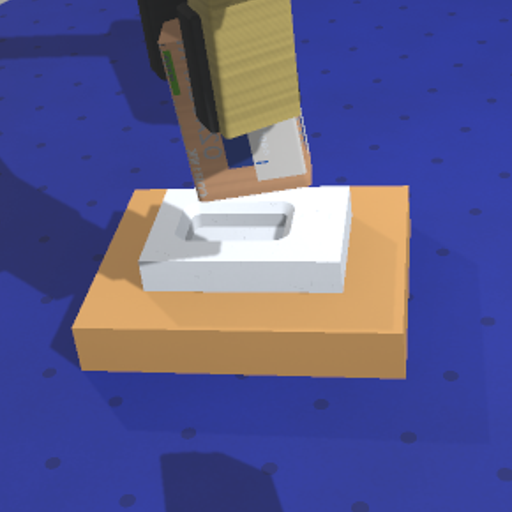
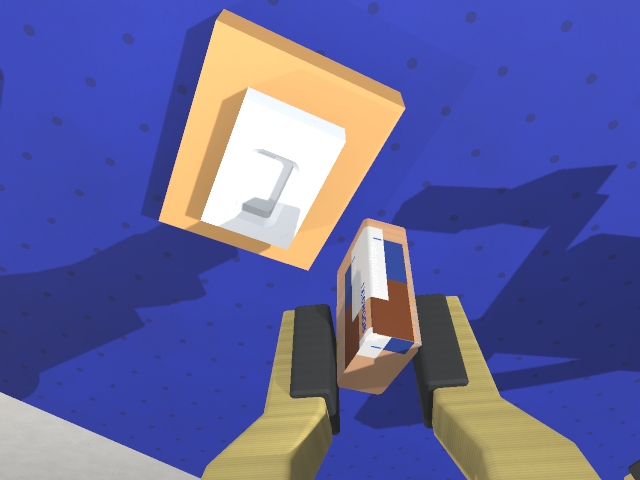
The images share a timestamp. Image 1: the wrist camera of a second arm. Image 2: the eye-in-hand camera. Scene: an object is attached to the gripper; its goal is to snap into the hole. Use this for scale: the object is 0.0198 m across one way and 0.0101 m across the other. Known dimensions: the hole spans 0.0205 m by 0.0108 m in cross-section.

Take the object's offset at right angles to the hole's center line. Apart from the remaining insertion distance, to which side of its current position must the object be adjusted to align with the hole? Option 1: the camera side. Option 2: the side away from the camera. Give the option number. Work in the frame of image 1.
2

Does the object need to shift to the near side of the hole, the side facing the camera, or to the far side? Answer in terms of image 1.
far

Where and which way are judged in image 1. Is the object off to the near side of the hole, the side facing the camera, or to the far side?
near

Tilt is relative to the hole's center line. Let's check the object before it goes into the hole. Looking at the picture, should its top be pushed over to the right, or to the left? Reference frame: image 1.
Right

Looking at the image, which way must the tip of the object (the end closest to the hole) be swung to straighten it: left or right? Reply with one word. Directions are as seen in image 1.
left

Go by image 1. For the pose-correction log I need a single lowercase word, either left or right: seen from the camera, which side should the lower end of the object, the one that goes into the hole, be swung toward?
left

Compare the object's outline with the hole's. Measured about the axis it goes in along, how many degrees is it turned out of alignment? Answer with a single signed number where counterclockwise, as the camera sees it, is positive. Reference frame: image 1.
+7 degrees

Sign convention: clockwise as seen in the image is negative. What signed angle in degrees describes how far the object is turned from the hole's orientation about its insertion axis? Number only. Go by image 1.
7

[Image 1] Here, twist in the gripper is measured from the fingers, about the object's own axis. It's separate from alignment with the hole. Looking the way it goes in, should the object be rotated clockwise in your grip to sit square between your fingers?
No

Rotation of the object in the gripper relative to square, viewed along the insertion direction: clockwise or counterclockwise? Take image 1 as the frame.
Clockwise

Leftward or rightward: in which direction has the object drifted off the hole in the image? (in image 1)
Rightward

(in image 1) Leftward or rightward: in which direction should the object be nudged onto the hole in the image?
Leftward
